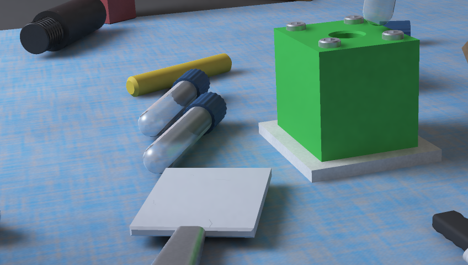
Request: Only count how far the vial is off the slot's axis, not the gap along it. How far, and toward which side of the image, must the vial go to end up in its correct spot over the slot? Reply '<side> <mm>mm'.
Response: left 8.4mm

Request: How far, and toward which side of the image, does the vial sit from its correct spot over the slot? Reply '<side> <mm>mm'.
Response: right 8.4mm

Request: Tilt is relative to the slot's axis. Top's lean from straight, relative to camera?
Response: 3.3° toward the camera.

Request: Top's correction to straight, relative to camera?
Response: 3.3° away from the camera.

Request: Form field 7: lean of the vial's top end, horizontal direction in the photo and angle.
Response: Right, 10.6°

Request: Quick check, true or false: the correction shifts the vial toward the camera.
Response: True

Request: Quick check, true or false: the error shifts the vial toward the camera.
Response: False

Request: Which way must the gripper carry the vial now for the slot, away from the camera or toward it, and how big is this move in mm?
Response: Toward the camera, 5.2 mm.
